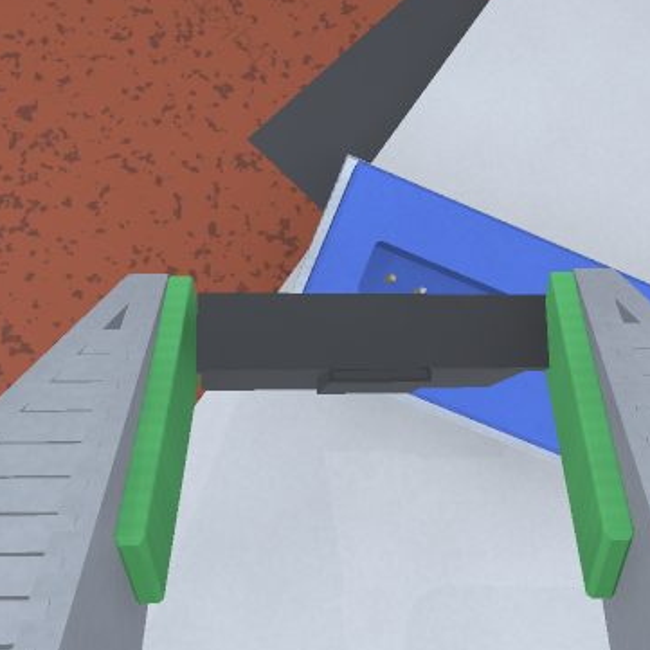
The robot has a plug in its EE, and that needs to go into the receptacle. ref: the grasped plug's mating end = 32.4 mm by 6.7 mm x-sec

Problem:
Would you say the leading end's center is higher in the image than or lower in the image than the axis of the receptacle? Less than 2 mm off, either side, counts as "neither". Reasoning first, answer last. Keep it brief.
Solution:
Leading end at (349, 359), receptacle at (485, 315)
Gap along the axis ≈ 13.0 mm
Pushed straight in, it lands at (338, 356)
Its miss has a component of 41.3 px down in the image
Scale that way ≈ 8.01 px/mm
Offset = 41.3 / 8.01 = 5.2 mm
So: Lower
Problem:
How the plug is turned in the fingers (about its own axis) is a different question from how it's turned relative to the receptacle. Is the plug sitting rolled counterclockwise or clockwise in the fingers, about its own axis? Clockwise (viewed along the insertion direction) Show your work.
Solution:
Across its leading end, its midline runs from (348, 329) to (350, 389)
Square in the fingers, that would run from (349, 329) to (349, 389)
So it's rolled about 2° counterclockwise
So: Counterclockwise
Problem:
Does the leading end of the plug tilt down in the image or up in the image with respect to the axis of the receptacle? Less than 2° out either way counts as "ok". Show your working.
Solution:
Leading end at (349, 359)
10 mm back along its center line: (366, 343)
If it were straight, that would be at (360, 361)
The difference has a component of 18.3 px up in the image
At about 10.01 px/mm, that's 18.3 / 10.01 = 1.8 mm
Its rear end leans asin(1.8 / 10) = 10° that way, so its leading end points down in the image
So: Down
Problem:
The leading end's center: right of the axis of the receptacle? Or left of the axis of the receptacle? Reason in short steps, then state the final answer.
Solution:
Leading end at (349, 359), receptacle at (485, 315)
Gap along the axis ≈ 13.0 mm
Pushed straight in, it lands at (338, 356)
Its miss has a component of 147.7 px left
Scale that way ≈ 7.87 px/mm
Offset = 147.7 / 7.87 = 18.8 mm
So: Left
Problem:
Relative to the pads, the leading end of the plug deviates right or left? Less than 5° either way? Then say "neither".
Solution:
Left
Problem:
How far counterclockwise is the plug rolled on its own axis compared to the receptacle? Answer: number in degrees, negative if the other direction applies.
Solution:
23
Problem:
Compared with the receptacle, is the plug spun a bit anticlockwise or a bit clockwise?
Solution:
anticlockwise
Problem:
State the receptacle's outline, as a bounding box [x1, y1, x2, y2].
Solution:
[355, 238, 612, 390]
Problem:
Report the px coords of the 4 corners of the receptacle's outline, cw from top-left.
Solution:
(377, 238), (612, 337), (592, 390), (355, 291)
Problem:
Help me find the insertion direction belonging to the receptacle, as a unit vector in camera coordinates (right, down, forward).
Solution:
[-0.13, 0.08, 0.99]
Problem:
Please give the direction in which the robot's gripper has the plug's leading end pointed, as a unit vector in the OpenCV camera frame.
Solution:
[-0.19, 0.26, 0.95]
